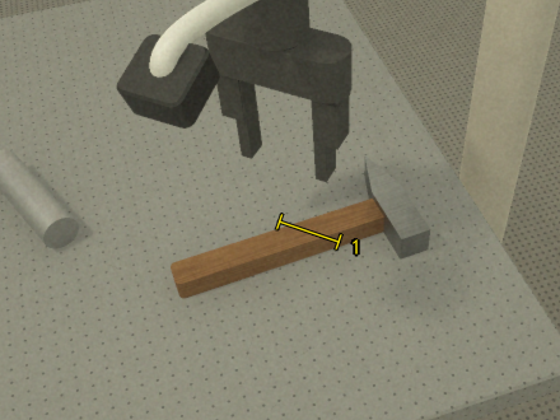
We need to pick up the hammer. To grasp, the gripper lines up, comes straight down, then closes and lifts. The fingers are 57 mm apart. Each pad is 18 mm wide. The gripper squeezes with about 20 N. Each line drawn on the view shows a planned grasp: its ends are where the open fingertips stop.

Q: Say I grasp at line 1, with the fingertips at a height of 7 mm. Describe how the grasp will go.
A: A finger hits the hammer on the way in.
